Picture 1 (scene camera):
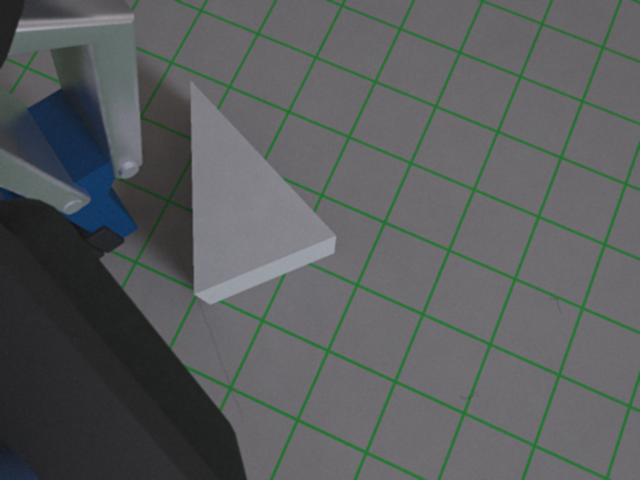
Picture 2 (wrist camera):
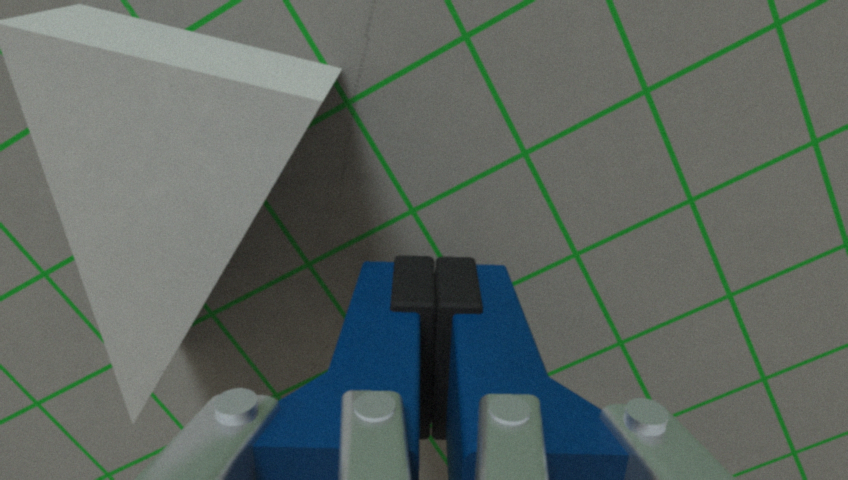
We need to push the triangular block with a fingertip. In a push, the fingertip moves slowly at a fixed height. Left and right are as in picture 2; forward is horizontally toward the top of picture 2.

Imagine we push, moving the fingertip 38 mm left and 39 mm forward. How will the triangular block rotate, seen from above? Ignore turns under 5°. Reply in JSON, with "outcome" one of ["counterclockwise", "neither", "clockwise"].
{"outcome": "counterclockwise"}
